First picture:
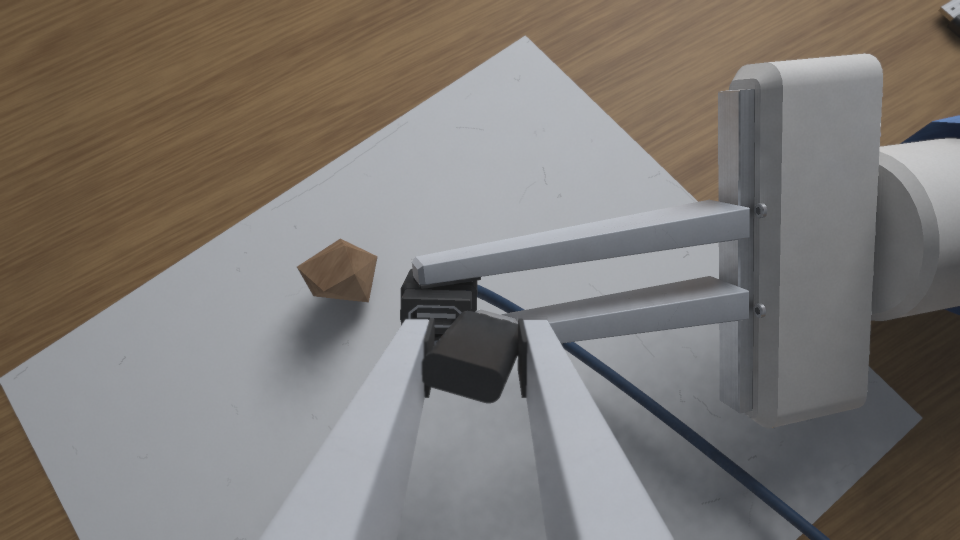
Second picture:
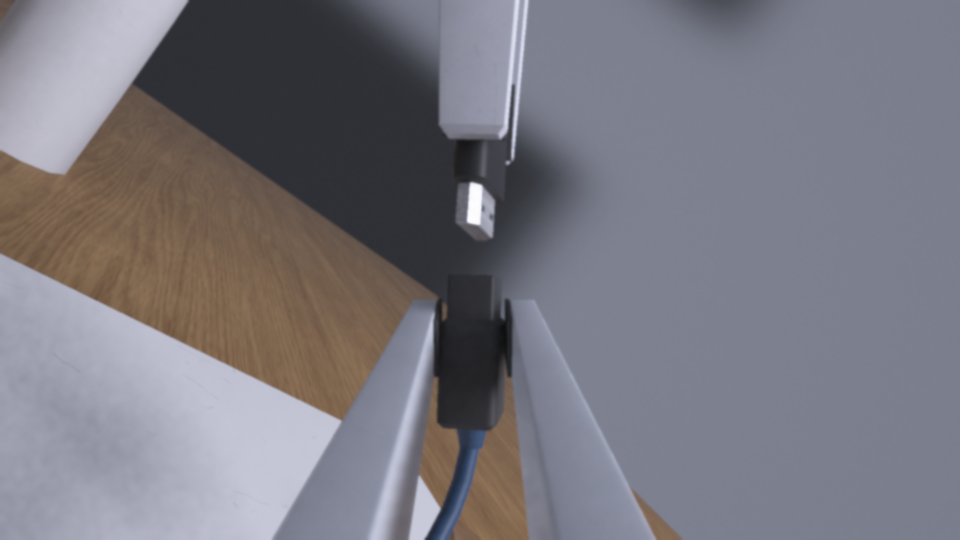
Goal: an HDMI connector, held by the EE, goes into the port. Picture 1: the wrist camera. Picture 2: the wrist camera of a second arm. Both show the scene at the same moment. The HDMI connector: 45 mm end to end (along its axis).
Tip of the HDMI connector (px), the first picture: [495, 321]
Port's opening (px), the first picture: [436, 316]
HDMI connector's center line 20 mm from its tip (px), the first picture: [482, 343]
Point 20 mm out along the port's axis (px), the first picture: [430, 337]
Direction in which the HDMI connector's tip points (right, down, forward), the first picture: [0.19, -0.20, 0.96]
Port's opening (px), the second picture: [476, 276]
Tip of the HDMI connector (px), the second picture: [476, 232]
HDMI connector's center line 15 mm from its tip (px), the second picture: [480, 166]
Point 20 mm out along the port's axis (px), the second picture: [479, 193]
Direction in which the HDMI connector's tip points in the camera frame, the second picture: [-0.06, 0.97, -0.22]
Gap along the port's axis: 9.0 mm
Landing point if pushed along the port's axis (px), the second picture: [474, 273]
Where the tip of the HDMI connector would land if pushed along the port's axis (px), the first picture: [495, 312]

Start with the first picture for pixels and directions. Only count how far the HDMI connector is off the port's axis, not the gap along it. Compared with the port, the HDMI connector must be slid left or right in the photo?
Left

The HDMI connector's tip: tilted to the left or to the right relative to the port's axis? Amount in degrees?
10.5° right

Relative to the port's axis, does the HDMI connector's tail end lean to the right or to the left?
Left

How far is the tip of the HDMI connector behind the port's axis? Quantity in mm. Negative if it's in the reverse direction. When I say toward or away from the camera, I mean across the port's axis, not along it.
-2.8

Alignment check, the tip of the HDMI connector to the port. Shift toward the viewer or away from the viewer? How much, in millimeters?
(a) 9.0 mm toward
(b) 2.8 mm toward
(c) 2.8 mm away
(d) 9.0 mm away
c

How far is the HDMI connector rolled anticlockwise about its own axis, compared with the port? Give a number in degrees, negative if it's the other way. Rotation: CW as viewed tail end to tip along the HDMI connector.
-11.0

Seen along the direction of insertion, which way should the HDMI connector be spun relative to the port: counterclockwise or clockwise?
It should be spun counterclockwise.

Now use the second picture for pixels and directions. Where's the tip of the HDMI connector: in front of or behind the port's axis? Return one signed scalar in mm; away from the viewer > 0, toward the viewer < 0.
-17.1

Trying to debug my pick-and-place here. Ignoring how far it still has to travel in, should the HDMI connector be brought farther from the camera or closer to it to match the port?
Farther

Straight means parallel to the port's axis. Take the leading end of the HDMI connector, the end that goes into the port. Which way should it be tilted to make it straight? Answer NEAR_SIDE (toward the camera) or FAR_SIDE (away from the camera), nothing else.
FAR_SIDE

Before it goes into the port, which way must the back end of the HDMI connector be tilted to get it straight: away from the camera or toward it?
The back end must be tilted 10.4° toward the camera.
